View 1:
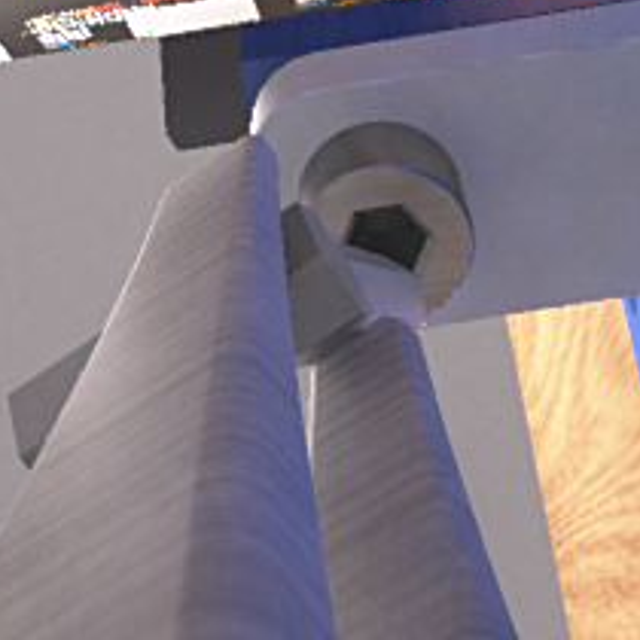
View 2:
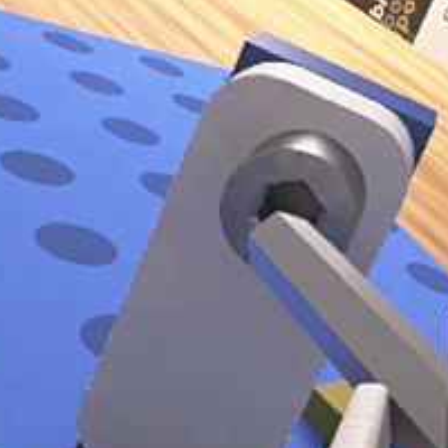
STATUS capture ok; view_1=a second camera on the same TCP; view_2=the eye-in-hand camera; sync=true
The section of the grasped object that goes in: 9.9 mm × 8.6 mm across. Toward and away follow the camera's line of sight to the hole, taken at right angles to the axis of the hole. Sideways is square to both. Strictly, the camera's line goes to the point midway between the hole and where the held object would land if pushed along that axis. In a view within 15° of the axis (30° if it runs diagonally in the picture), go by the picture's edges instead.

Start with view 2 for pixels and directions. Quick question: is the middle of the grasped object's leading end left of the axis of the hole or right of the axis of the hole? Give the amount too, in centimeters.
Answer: Right, 0.06 cm
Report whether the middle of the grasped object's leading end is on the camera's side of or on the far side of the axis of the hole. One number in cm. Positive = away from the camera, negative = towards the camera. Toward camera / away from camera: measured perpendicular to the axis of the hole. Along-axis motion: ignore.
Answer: -0.08
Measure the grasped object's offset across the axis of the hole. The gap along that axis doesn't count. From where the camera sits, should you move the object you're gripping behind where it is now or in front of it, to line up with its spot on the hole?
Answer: Behind
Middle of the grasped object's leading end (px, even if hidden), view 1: (386, 302)
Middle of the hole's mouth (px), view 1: (386, 247)
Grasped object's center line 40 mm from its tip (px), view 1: (316, 298)
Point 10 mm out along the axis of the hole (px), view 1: (392, 293)
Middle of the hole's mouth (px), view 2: (287, 215)
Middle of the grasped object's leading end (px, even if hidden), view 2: (276, 240)
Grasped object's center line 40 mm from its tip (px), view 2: (419, 394)
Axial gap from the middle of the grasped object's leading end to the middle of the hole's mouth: 1.27 cm
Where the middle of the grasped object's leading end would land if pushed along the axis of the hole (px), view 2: (293, 212)
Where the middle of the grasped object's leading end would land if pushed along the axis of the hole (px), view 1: (379, 243)
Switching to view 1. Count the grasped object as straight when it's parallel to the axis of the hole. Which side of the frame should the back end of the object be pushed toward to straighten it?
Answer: Right
